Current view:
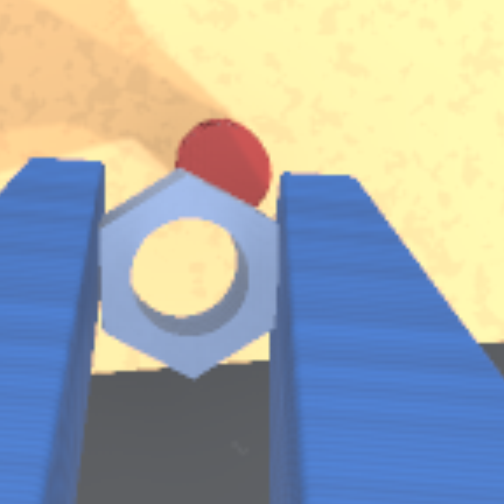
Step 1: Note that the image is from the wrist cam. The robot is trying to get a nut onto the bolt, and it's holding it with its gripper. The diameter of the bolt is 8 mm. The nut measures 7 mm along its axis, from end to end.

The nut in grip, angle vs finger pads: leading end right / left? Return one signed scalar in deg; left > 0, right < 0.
6
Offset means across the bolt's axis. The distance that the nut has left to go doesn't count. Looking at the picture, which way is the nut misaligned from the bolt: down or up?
Down
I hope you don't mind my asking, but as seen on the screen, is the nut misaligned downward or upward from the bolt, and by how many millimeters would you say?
Downward, 6.7 mm
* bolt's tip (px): (223, 172)
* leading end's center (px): (181, 261)
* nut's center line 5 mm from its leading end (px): (187, 273)
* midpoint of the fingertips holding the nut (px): (189, 214)
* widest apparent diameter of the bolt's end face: 95 px
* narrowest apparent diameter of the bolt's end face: 94 px
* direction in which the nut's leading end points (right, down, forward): [-0.05, -0.04, 1.00]
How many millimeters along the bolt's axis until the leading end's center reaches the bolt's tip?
Hard to tell when looking along the axis: probably 0 to 9 mm. A side view would settle it.
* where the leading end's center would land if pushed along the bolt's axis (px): (182, 254)
